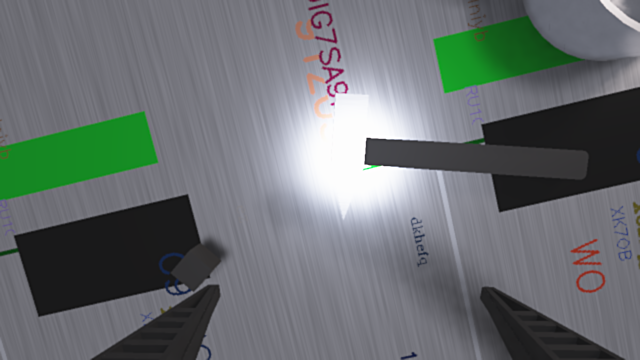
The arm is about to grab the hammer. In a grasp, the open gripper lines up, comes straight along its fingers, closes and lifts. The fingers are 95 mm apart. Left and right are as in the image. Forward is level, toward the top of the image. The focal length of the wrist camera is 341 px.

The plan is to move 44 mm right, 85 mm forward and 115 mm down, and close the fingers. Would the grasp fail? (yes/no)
yes
